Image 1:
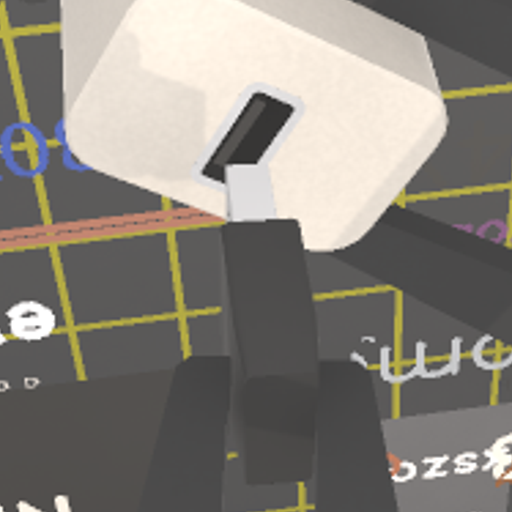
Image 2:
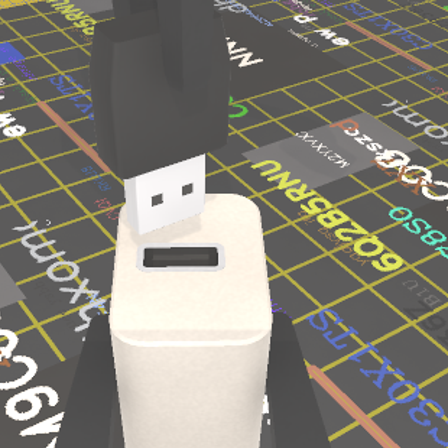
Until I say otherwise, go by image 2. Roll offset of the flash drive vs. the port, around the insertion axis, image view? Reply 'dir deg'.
ccw 30
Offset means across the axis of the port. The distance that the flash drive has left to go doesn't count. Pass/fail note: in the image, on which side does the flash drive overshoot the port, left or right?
Left
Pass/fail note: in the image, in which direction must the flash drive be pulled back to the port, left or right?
Right
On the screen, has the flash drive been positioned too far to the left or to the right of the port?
It has been positioned too far to the left.
